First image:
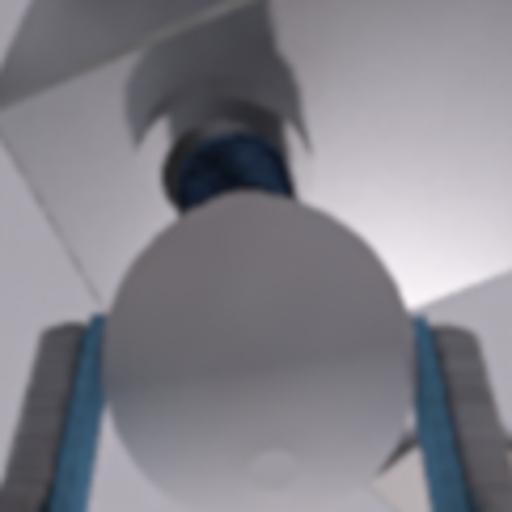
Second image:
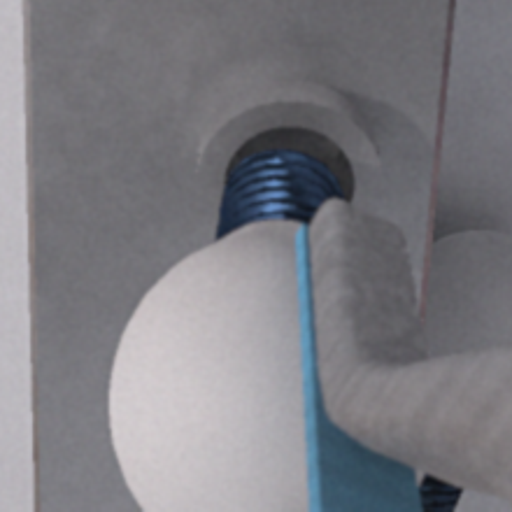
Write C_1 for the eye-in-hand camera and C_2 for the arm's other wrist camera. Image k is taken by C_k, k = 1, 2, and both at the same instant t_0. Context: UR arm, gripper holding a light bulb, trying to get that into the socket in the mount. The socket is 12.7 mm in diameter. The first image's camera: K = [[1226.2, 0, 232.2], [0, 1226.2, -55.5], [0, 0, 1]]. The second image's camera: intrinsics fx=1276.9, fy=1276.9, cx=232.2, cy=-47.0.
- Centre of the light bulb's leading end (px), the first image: x=235, y=181
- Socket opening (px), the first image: x=223, y=177
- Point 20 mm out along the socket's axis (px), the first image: x=216, y=297
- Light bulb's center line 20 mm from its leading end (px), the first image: x=251, y=303
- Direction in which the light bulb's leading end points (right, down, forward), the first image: [-0.07, -0.34, 0.94]
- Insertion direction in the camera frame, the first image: [0.02, -0.33, 0.94]
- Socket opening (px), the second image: x=289, y=185
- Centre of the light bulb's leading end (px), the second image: x=282, y=197
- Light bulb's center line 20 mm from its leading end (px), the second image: x=275, y=338
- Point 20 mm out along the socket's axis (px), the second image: x=294, y=308
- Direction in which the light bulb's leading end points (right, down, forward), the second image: [0.06, -0.40, 0.91]
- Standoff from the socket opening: 1 mm
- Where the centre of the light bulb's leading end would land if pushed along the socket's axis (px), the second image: x=282, y=194
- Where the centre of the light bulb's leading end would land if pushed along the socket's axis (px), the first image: x=235, y=178
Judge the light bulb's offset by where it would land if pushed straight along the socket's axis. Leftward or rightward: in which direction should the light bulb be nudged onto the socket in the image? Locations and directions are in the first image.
Leftward
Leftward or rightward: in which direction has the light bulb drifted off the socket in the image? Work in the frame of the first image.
Rightward
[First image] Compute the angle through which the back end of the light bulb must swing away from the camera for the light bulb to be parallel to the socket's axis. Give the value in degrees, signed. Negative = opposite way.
0
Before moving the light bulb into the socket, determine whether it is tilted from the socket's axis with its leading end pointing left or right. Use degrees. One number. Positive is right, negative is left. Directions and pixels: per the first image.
-5
